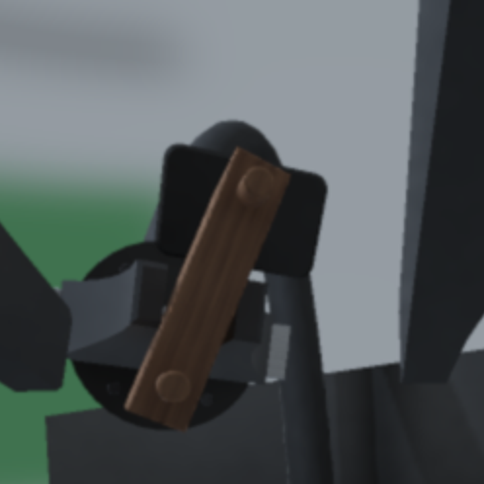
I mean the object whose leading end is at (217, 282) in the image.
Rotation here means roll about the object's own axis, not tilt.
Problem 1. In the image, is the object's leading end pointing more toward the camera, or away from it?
toward
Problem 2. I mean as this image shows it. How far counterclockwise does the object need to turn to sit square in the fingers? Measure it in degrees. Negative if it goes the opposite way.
15.5
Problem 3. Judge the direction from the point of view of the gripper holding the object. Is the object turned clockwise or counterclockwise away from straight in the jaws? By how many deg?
counterclockwise, 15.5°
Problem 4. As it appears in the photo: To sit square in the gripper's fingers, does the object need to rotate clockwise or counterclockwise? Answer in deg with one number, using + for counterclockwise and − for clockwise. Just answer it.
15.5
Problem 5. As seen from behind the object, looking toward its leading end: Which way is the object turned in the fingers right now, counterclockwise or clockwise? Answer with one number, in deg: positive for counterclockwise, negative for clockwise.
15.5
